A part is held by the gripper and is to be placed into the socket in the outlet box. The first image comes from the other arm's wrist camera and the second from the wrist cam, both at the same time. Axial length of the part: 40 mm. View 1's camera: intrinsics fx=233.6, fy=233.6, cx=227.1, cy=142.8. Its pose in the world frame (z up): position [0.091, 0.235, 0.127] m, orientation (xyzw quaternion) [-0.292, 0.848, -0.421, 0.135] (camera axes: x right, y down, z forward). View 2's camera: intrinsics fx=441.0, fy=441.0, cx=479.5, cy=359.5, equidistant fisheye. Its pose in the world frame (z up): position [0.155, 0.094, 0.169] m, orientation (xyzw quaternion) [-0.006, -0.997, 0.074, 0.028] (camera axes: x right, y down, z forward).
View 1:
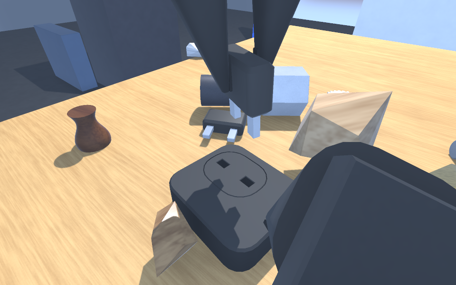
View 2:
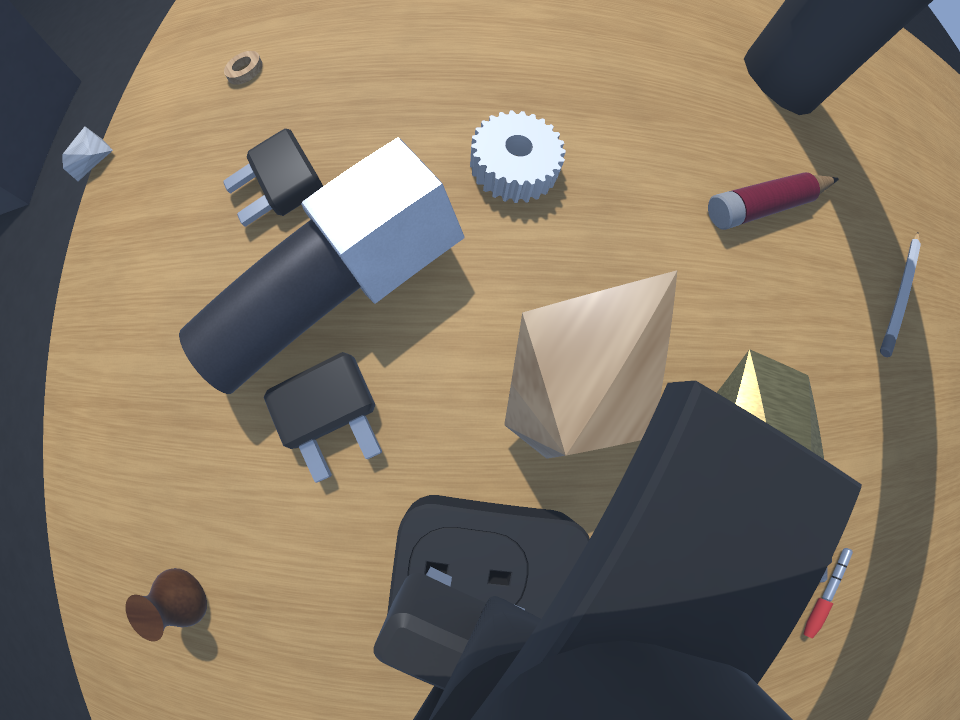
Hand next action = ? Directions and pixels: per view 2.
Tilt the part's rear end 3.5° to the right and 3.6° toward the viewer, pivoting on its leading end. Roll it 18.5° anticlockwise, as seen from its rear end. Move the part 1.4 mm to the left and 5.8 mm away from the viewer. Then slide it straight in.
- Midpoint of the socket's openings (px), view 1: (234, 172)
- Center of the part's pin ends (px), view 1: (244, 125)
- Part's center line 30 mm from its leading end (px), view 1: (242, 74)
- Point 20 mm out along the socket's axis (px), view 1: (235, 147)
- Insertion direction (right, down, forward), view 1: [-0.02, 0.79, 0.61]
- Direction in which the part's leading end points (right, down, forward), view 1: [0.07, 0.78, 0.62]
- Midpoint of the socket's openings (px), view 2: (468, 574)
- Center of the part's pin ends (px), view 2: (474, 593)
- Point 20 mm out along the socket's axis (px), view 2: (470, 595)
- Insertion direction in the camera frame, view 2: [-0.05, 0.15, 0.99]
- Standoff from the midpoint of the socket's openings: 33.2 mm
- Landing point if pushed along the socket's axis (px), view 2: (470, 558)
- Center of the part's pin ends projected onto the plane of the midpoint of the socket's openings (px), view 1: (241, 167)
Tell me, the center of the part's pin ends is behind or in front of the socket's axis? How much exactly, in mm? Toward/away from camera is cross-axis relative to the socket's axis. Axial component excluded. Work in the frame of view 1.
Behind, 4.4 mm
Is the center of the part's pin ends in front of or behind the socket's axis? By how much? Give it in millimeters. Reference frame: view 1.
Behind, 4.4 mm
